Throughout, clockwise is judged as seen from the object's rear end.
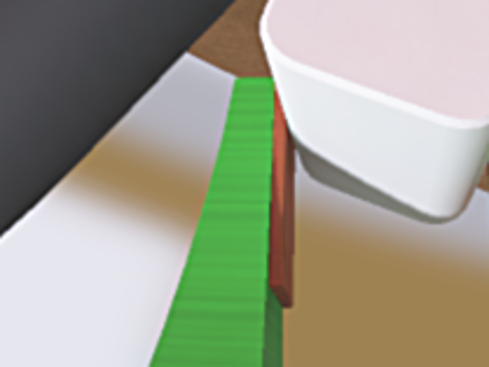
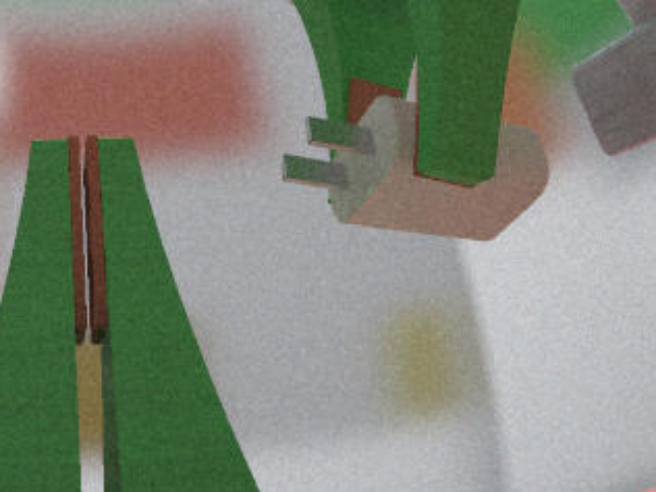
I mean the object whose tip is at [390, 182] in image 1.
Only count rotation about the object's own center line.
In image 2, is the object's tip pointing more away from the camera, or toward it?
toward
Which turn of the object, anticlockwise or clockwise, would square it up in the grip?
anticlockwise
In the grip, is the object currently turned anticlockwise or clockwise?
clockwise
